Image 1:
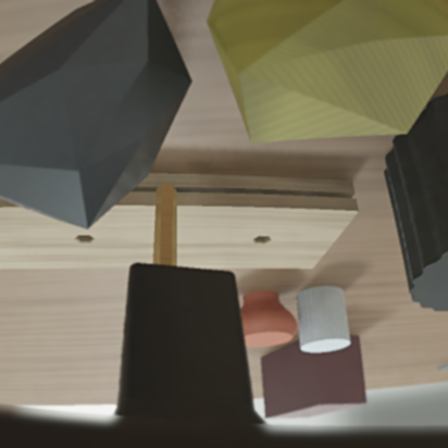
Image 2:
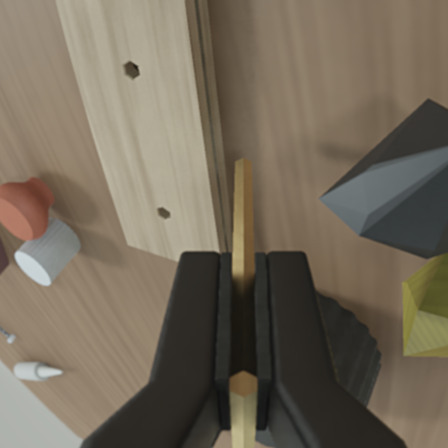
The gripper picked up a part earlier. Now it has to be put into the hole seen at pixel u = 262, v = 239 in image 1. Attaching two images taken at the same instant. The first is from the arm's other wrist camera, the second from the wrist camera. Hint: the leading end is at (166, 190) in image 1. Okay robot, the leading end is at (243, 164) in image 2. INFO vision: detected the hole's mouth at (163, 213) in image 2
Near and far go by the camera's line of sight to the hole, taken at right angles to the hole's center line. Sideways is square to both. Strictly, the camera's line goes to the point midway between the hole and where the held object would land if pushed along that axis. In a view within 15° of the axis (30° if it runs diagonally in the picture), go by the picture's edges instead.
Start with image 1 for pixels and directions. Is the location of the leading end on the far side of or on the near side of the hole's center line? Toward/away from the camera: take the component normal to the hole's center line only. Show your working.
Image 1: leading end at (166, 190), hole at (262, 239)
Image 2: leading end at (243, 164), hole at (163, 213)
Let g be the gap along the axis, d the offset away from image 1's camera, and s the offset to the right in image 1
s ≈ -18.5 mm
In image 1 it looks -10.8 mm out along the axis: 0.91 g + 0.42 d + 0.03 s = -10.8
In image 2 it looks 5.8 mm across the axis (right is positive): -0.66 d + 0.75 s = 5.8
Solving: g = 2.5 mm, d = -29.8 mm
Answer: Near side

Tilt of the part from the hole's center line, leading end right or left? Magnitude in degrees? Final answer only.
Left, 1 degree

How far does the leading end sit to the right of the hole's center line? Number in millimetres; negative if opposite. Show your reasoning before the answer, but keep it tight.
Leading end at (166, 190), hole at (262, 239)
Gap along the axis ≈ 2.6 mm
Pushed straight in, it lands at (166, 178)
Its miss has a component of 89.7 px left
Scale that way ≈ 4.83 px/mm
Offset = 89.7 / 4.83 = 18.6 mm
Answer: -18.6

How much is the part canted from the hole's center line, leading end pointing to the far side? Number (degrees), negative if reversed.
26
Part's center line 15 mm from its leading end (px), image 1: (165, 242)
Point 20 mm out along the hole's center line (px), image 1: (270, 322)
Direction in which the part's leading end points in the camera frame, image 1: [0.00, -0.70, 0.71]
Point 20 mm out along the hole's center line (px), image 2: (120, 267)
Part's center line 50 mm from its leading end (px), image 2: (243, 388)
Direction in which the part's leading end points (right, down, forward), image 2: [0.00, -0.70, 0.71]
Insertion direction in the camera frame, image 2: [0.43, -0.69, 0.58]
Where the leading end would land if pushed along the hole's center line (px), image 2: (248, 157)
